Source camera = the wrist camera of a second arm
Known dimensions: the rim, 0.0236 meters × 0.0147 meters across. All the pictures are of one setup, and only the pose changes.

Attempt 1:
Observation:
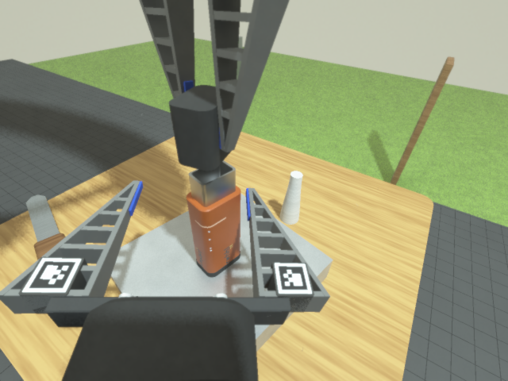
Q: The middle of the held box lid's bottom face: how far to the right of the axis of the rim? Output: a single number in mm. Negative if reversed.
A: -1.7

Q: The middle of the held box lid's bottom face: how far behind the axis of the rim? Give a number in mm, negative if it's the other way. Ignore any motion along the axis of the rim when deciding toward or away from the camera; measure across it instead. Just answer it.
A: -1.2

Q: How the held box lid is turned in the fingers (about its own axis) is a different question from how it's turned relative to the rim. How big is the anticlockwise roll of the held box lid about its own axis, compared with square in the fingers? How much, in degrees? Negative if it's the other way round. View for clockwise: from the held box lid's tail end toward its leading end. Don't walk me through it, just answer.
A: 25.1

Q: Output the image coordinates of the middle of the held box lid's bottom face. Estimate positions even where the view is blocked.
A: (207,153)

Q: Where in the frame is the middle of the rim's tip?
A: (212,171)

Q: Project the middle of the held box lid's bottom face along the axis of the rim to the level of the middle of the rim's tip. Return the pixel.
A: (209,172)

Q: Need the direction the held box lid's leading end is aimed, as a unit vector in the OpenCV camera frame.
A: [-0.04, 0.77, 0.63]

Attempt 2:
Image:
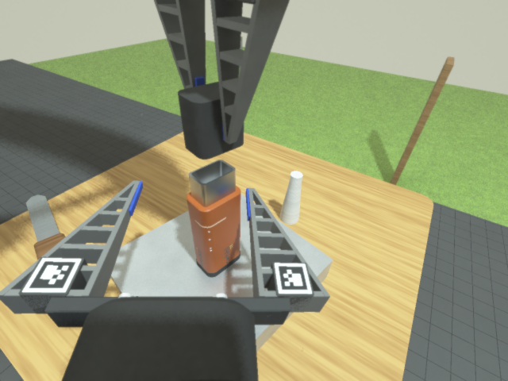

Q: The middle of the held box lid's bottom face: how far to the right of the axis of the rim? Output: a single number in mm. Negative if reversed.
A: 2.4

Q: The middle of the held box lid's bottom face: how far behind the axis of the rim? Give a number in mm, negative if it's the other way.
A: 9.9

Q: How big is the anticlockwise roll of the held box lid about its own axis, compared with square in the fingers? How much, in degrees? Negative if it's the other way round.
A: 0.0

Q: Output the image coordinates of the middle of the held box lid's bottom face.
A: (215,144)

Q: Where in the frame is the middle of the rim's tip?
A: (212,171)

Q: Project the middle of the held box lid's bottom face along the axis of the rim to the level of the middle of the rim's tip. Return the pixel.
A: (216,161)

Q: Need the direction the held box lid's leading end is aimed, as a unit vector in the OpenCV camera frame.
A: [-0.04, 0.77, 0.63]

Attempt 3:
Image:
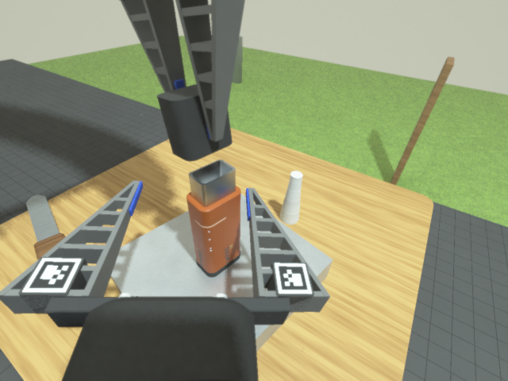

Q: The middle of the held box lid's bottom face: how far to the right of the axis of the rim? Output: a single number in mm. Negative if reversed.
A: -4.0

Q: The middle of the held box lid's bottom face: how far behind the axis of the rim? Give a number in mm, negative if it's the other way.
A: 6.2

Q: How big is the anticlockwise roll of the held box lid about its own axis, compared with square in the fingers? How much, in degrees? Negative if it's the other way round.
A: 0.0

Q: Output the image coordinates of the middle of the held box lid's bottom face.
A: (203,147)

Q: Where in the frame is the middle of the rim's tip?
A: (212,171)

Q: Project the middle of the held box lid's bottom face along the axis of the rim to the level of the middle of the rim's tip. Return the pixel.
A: (204,165)

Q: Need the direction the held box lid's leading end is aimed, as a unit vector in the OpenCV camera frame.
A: [0.08, 0.82, 0.56]

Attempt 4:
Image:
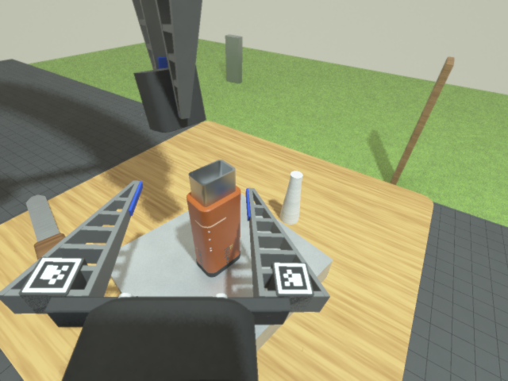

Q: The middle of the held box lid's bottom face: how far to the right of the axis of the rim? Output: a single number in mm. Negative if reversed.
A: -15.6

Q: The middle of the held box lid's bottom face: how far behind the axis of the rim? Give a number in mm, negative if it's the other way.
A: 27.9

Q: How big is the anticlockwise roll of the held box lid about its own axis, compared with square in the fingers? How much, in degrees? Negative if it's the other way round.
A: 16.2

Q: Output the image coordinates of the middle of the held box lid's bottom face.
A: (178,124)

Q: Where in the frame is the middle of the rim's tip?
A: (212,171)

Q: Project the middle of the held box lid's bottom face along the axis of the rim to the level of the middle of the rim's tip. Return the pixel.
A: (182,148)

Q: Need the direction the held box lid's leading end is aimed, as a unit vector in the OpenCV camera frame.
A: [0.10, 0.87, 0.48]

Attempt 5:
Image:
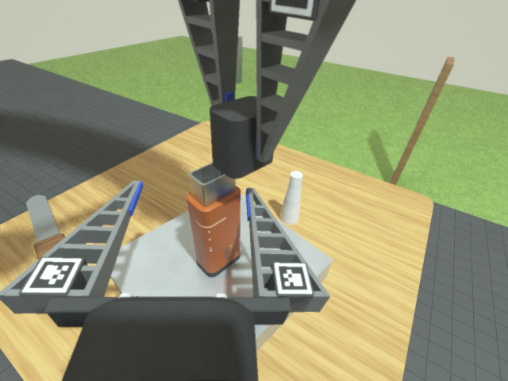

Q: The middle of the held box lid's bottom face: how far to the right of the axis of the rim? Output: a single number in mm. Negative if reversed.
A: 16.8

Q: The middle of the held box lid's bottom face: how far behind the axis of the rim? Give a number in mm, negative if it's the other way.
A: -4.1

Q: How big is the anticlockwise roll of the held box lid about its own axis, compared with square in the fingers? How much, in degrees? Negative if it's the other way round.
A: 0.0

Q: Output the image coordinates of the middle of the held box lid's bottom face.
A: (243,162)

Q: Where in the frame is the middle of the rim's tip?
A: (212,171)

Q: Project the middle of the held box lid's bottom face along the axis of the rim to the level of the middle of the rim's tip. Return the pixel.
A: (243,175)

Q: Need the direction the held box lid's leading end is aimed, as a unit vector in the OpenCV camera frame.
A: [-0.05, 0.78, 0.62]

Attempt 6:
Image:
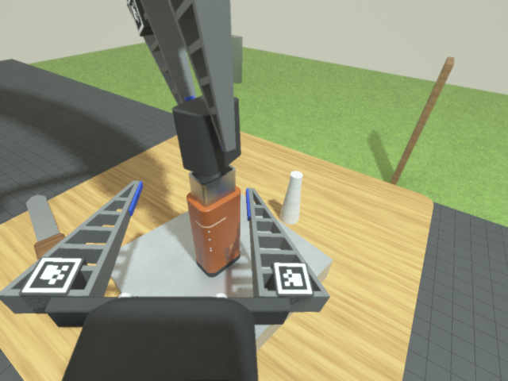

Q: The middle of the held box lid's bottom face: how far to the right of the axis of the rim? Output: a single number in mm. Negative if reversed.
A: 0.9

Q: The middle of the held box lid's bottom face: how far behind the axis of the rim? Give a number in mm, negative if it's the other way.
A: -1.9

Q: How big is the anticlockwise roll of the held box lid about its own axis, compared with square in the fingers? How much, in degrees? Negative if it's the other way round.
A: 28.8

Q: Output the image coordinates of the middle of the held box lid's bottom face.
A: (213,159)

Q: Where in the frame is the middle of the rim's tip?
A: (212,171)

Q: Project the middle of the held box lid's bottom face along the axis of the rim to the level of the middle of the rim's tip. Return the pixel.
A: (214,173)

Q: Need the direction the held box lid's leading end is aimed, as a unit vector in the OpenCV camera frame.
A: [0.01, 0.81, 0.58]

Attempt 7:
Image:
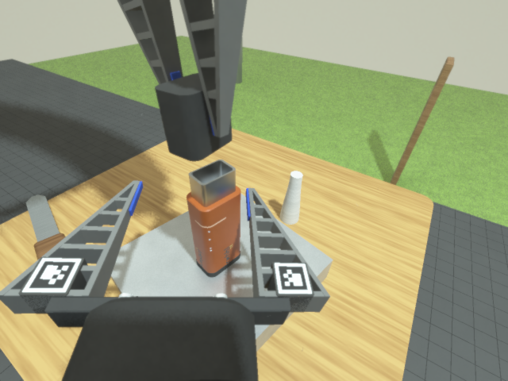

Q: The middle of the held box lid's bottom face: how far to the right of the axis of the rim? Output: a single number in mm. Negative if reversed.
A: -4.4

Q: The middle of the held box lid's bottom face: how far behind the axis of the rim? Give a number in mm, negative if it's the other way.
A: -3.0

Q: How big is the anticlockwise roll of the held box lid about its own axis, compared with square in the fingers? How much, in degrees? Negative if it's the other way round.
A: 12.4

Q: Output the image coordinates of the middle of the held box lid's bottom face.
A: (201,144)

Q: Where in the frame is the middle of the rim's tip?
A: (212,171)

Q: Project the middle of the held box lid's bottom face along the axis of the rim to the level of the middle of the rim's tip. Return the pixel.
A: (204,175)

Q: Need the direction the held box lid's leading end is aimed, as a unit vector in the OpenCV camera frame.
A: [0.00, 0.79, 0.62]

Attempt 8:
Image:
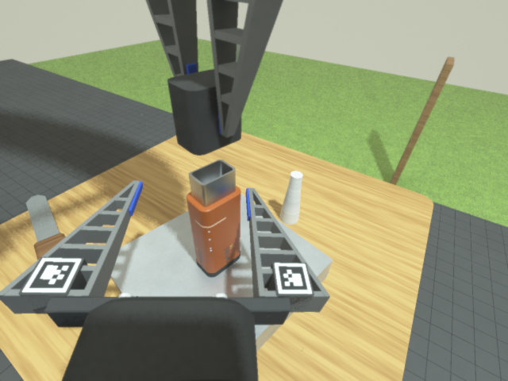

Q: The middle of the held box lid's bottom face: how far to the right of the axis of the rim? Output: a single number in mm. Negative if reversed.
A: 0.0

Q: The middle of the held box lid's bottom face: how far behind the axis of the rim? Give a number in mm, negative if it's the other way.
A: 0.0

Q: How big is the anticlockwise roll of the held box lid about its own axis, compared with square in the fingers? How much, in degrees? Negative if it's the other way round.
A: 0.0

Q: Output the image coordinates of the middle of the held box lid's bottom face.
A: (210,139)

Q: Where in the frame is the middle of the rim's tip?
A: (212,171)

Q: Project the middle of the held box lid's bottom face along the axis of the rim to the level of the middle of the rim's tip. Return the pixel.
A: (212,171)

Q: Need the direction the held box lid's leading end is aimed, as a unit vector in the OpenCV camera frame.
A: [-0.04, 0.77, 0.63]
